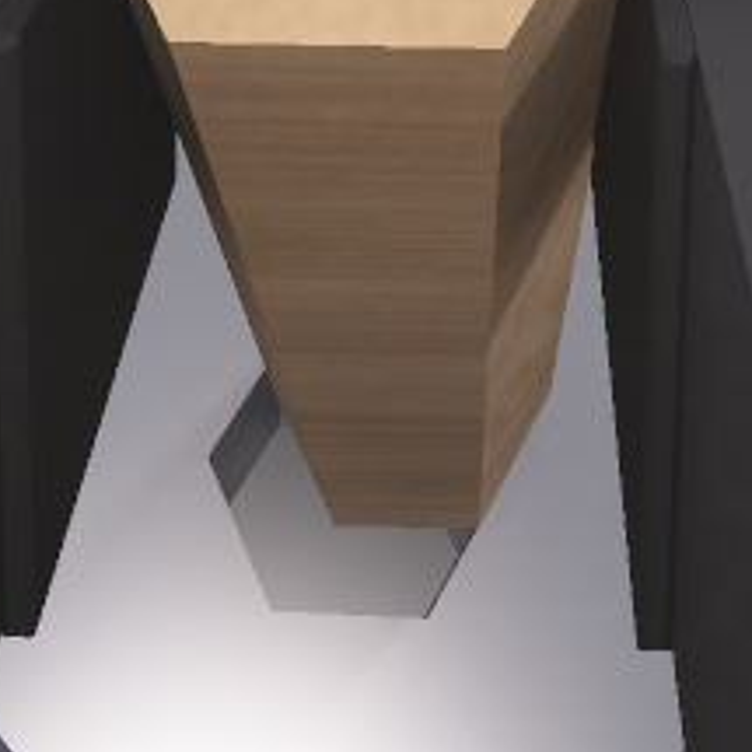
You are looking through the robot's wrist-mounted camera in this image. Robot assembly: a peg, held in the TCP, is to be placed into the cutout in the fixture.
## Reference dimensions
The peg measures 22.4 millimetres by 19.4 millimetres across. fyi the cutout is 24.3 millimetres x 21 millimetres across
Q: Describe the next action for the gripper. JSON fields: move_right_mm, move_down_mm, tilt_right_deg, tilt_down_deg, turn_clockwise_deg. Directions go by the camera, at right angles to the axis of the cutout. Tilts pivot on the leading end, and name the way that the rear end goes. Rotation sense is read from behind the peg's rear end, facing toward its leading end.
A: {"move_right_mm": -3.8, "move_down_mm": 4.6, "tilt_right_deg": 6, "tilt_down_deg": -2, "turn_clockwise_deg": 1}

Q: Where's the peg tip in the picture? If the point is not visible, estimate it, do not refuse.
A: (411, 391)

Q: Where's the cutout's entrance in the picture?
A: (358, 464)

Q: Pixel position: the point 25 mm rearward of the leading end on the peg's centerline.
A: (404, 315)

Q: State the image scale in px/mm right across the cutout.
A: 12.4

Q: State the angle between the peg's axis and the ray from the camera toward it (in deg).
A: 11

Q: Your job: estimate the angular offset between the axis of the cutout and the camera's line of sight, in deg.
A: 12

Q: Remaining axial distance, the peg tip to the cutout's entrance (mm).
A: Can't tell exactly when looking along the axis: about 0 to 7 mm. A look from the side would settle it.

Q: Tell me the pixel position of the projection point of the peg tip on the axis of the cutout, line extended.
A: (361, 453)

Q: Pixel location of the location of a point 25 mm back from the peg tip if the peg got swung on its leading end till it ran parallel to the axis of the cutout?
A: (443, 302)

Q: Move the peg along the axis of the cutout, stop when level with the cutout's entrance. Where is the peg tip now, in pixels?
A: (407, 403)
